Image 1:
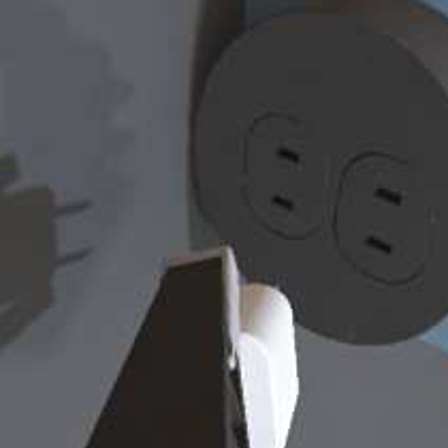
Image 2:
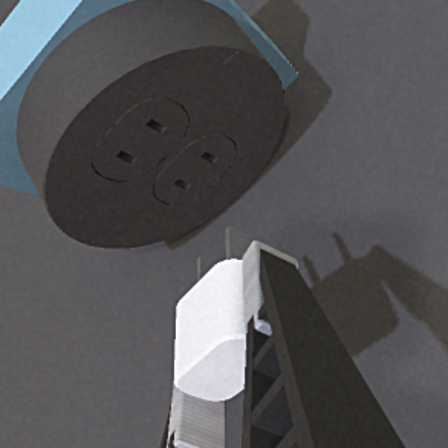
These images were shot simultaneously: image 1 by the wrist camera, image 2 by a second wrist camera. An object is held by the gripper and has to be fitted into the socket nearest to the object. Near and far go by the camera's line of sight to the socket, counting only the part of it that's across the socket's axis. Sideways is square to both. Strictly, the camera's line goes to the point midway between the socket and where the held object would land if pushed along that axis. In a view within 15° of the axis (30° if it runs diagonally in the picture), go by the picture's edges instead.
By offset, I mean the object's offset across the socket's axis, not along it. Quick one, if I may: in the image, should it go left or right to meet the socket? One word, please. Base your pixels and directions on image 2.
left

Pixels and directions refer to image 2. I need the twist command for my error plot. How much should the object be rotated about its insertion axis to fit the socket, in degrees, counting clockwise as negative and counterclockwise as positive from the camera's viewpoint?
-15°

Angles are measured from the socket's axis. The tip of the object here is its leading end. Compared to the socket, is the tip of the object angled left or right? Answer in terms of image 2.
Right.

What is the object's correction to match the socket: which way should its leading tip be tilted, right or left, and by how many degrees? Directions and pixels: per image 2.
Left, 22 degrees

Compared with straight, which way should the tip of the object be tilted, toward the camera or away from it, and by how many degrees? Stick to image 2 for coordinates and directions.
Toward the camera, 21°

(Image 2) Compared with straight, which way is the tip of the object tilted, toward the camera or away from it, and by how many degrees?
Away from the camera, 21°

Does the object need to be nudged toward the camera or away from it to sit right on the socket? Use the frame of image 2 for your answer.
Away from it

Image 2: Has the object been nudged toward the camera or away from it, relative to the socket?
Toward it
